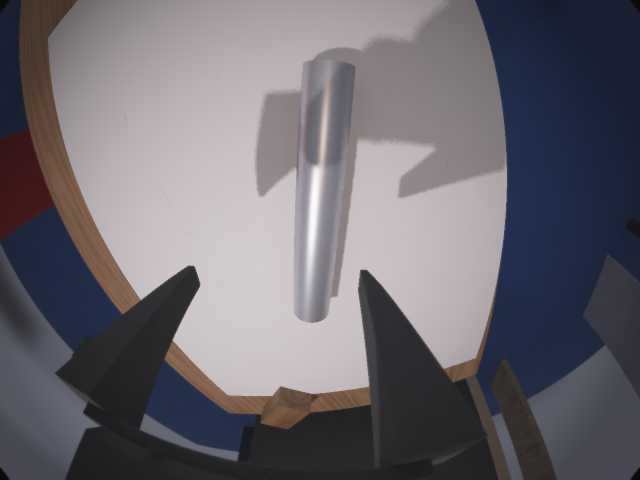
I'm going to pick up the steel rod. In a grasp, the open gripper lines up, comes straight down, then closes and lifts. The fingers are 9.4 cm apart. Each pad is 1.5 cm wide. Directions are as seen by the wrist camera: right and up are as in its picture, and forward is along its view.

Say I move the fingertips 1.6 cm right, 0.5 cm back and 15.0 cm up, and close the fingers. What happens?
The fingers miss it, and close on air.

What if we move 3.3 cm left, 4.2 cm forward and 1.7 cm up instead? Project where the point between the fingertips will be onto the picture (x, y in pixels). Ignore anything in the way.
(239, 246)

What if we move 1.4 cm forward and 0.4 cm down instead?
(277, 281)
